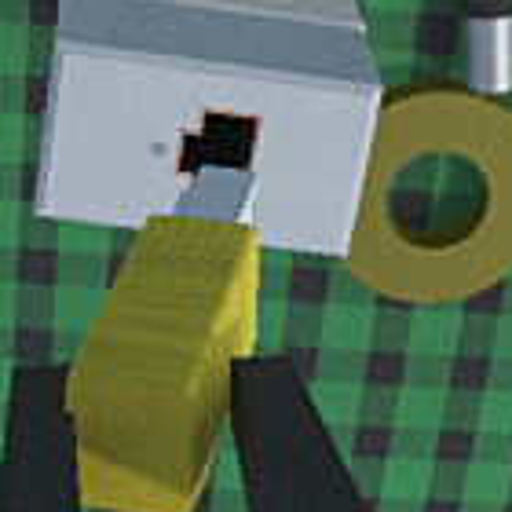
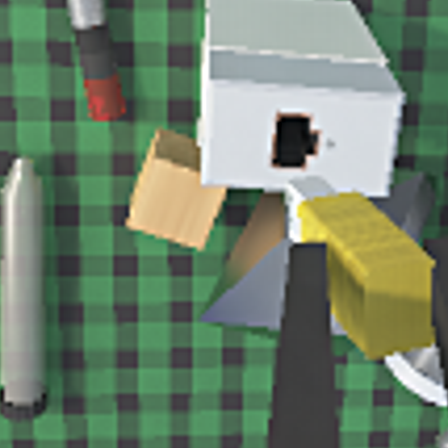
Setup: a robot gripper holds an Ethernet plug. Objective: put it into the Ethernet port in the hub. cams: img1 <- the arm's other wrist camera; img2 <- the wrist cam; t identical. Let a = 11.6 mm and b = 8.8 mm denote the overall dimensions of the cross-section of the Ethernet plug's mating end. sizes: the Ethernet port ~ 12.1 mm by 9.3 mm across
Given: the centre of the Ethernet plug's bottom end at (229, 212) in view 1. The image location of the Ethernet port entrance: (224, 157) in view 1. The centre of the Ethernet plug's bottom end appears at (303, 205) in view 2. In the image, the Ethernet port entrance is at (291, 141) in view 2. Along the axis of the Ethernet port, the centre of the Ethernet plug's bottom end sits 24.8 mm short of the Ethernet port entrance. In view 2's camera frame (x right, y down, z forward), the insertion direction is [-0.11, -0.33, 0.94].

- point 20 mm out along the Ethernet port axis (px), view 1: (230, 223)
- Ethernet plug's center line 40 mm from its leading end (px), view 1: (145, 411)
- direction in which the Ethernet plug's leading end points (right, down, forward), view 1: [0.29, -0.43, 0.86]
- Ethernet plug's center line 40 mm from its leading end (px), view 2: (384, 292)
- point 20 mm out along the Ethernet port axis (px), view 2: (299, 178)
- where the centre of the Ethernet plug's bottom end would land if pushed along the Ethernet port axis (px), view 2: (293, 156)
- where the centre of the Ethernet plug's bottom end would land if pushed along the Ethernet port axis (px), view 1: (221, 132)

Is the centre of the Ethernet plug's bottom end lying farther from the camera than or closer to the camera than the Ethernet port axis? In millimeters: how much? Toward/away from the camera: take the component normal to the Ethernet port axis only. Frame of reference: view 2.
farther, 3.6 mm

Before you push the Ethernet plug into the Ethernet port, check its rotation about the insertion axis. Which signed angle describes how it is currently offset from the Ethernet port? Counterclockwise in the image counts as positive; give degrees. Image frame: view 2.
+8°

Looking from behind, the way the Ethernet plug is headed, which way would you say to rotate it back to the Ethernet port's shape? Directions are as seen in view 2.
Clockwise.

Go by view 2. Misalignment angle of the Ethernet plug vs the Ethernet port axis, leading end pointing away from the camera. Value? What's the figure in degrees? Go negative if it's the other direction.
1

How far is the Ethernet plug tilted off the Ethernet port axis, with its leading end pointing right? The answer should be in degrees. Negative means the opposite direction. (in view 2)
-14

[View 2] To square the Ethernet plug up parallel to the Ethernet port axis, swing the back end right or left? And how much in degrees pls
left, 14°
